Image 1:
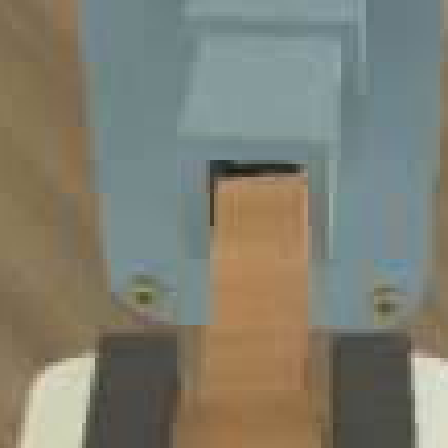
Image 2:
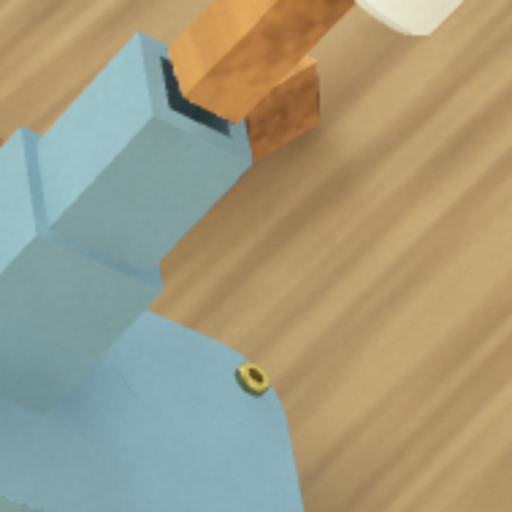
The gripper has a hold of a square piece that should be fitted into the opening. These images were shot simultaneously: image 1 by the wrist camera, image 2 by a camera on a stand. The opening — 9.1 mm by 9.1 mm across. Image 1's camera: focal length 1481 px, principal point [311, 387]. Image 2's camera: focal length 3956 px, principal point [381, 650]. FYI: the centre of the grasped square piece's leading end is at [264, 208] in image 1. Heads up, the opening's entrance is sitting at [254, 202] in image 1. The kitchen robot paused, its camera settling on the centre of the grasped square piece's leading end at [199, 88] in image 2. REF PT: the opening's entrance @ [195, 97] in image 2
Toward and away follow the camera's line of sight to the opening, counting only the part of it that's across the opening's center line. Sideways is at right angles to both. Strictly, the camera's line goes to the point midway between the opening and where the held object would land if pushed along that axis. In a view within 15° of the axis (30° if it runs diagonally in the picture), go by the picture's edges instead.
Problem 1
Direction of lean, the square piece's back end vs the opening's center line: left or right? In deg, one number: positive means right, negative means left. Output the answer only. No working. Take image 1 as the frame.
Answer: 4

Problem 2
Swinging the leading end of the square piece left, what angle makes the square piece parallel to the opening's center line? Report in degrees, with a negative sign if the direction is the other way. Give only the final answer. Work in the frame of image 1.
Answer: -4

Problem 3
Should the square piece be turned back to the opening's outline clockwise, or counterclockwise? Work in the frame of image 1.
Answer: clockwise

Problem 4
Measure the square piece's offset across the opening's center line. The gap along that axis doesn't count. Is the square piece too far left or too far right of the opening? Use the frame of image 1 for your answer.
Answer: right

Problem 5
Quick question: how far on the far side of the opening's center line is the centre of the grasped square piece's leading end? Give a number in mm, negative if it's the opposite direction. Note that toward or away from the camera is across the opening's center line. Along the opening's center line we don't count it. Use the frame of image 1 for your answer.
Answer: 0.2

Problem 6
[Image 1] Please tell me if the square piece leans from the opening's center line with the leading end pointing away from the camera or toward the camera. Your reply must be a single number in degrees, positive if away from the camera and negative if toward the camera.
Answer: -3

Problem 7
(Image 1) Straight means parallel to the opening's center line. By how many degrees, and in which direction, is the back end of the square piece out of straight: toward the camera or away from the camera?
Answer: 3°, away from the camera
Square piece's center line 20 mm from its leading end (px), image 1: [259, 347]
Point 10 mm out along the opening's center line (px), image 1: [244, 261]
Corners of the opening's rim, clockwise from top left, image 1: [206, 160], [300, 163], [301, 242], [210, 238]
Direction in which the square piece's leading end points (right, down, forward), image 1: [0.00, -0.70, 0.72]
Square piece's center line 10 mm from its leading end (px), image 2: [255, 32]
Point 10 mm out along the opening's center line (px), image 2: [247, 41]
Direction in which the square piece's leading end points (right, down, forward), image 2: [-0.66, 0.59, 0.46]
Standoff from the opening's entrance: 0.6 mm
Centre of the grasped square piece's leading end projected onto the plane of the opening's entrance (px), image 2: [196, 92]
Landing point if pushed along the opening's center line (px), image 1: [265, 205]
